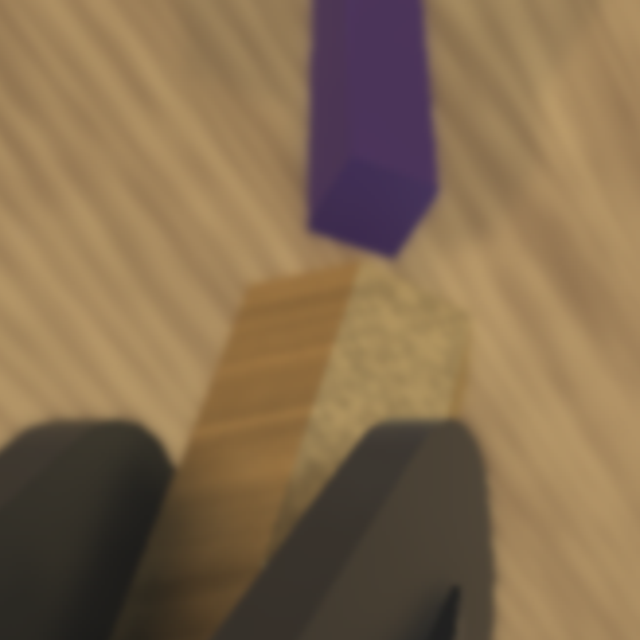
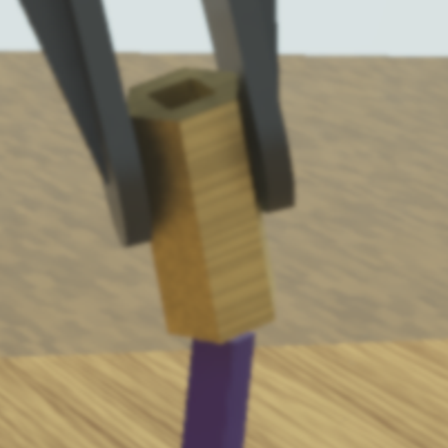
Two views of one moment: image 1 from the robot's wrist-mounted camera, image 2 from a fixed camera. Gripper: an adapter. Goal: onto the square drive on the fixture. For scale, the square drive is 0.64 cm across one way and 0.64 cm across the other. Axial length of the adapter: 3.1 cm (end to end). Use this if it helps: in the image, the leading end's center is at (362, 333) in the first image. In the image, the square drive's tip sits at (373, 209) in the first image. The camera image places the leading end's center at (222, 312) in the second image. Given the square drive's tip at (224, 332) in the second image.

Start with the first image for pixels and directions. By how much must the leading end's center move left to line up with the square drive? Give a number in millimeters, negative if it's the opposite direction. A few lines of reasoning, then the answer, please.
Leading end at (362, 333), square drive at (373, 209)
Gap along the axis ≈ 4.3 mm
Pushed straight on, it lands at (361, 291)
Its miss has a component of 13.9 px left
Scale that way ≈ 16.31 px/mm
Offset = 13.9 / 16.31 = 0.9 mm
Answer: -0.9
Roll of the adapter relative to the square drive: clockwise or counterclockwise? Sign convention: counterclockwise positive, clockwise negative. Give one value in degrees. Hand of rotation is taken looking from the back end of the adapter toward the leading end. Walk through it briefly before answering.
Across its leading end, its midline runs from (260, 353) to (467, 312)
Matched to the square drive, that would run from (312, 387) to (415, 275)
So it's rolled about 35° clockwise
Answer: -35
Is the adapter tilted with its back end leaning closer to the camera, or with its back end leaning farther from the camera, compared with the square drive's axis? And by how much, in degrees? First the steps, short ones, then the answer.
Leading end at (362, 333)
10 mm back along its center line: (318, 470)
If it were straight, that would be at (364, 442)
The difference has a component of 30.8 px farther from the camera
At about 12.79 px/mm, that's 30.8 / 12.79 = 2.4 mm
Its back end leans asin(2.4 / 10) = 14° that way, so its leading end points closer to the camera
Answer: 14° farther
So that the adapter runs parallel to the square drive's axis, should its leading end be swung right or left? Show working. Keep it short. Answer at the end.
Leading end at (362, 333)
10 mm back along its center line: (318, 470)
If it were straight, that would be at (364, 442)
The difference has a component of 47.3 px left
At about 18.02 px/mm, that's 47.3 / 18.02 = 2.6 mm
Its back end leans asin(2.6 / 10) = 15° that way, so its leading end points right
Answer: Left
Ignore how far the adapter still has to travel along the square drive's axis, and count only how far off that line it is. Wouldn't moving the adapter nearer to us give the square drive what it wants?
Yes
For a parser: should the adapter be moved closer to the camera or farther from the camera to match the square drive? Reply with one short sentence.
It should be moved closer to the camera.
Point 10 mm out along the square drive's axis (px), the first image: (376, 308)
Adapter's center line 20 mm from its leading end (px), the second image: (196, 171)
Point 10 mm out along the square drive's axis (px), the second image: (231, 256)
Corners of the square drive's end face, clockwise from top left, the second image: (190, 332), (213, 322), (257, 333), (235, 342)
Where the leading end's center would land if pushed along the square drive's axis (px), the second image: (219, 345)
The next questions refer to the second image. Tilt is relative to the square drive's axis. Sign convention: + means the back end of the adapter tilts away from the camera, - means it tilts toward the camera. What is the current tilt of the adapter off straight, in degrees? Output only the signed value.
-15
